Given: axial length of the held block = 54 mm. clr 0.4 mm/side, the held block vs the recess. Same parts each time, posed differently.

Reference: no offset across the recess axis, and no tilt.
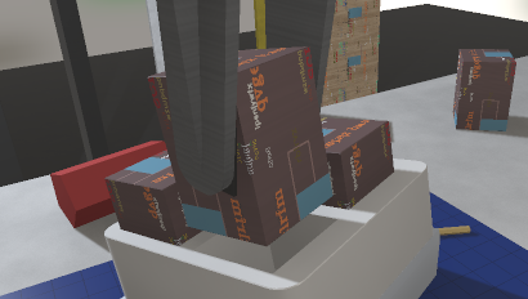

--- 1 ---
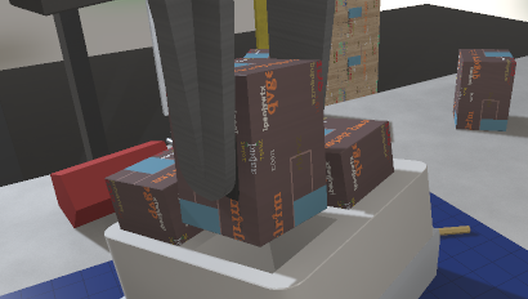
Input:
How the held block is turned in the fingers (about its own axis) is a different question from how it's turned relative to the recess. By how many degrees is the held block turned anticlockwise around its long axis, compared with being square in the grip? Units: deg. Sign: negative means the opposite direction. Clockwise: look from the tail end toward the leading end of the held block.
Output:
0
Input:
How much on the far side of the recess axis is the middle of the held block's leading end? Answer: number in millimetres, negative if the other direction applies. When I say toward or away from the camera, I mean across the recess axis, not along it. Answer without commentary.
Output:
+2.8
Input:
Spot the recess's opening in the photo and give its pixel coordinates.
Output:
(266,234)
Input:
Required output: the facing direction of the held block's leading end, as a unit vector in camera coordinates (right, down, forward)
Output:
[0.05, 0.96, 0.29]

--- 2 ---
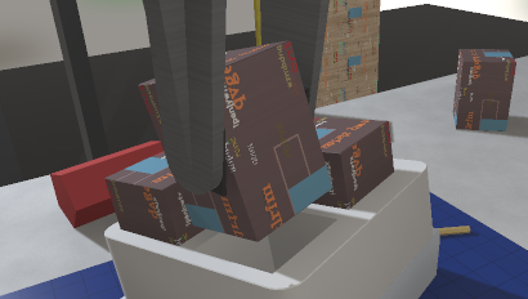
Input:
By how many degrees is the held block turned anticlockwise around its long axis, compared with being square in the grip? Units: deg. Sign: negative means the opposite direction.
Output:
-7
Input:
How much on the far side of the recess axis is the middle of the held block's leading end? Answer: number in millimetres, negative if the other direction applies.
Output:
+2.5
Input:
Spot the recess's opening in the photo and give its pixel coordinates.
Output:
(266,234)
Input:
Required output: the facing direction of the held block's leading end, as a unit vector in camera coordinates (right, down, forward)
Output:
[0.27, 0.91, 0.32]

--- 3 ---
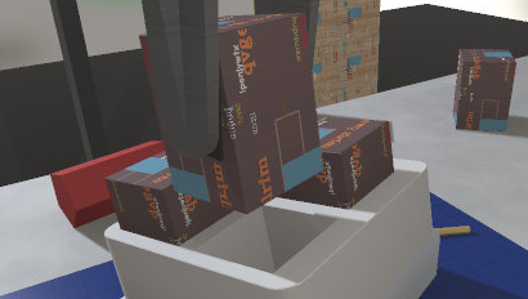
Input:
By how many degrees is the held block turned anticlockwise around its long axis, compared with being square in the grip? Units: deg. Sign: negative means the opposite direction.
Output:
-4
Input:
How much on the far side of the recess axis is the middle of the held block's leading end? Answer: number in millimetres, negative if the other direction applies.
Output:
+1.5
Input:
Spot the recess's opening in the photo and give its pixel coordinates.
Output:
(266,234)
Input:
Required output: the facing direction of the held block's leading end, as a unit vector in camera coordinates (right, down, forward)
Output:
[0.12, 0.93, 0.36]

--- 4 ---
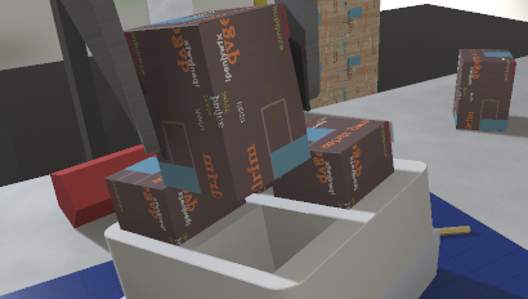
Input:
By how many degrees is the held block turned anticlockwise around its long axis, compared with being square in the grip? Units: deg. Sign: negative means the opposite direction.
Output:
+28
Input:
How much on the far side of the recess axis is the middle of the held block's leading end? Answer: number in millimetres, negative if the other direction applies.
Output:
+5.0
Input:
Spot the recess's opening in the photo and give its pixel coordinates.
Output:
(266,234)
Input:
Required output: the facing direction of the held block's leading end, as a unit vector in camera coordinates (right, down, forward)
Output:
[0.16, 0.92, 0.35]

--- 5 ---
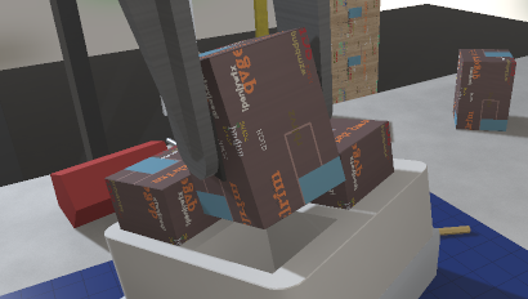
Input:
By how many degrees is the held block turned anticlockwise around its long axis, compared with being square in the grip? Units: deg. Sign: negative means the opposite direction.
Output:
+6
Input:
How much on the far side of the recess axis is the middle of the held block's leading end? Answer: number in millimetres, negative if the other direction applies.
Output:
+0.4
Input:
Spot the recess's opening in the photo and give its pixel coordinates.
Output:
(266,234)
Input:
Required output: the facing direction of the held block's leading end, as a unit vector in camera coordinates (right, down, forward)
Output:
[0.26, 0.92, 0.28]

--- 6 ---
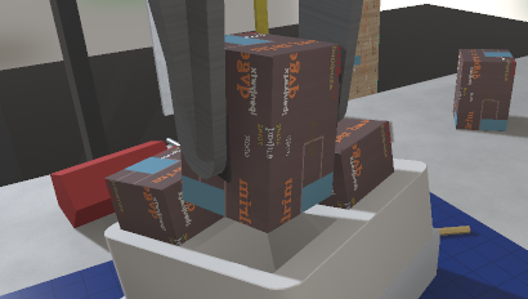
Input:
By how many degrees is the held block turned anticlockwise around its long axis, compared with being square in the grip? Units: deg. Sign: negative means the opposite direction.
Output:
+13
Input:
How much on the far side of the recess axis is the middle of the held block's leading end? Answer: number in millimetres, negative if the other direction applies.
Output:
-0.2
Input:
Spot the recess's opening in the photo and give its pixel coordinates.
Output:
(266,234)
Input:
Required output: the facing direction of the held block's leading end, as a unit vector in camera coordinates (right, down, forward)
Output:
[-0.05, 0.94, 0.35]

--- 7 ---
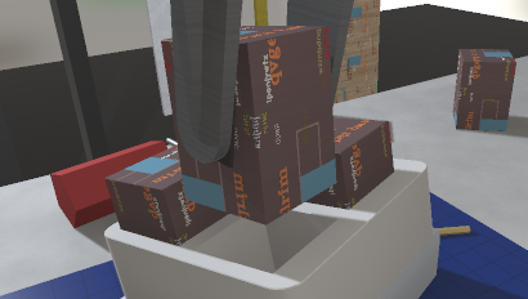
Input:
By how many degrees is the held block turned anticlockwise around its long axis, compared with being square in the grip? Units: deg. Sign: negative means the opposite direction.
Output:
+5
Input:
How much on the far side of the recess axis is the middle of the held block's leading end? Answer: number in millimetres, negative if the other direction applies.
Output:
-1.7
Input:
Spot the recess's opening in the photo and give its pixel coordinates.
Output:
(266,234)
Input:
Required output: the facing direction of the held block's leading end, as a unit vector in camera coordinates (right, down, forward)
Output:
[0.07, 0.94, 0.34]
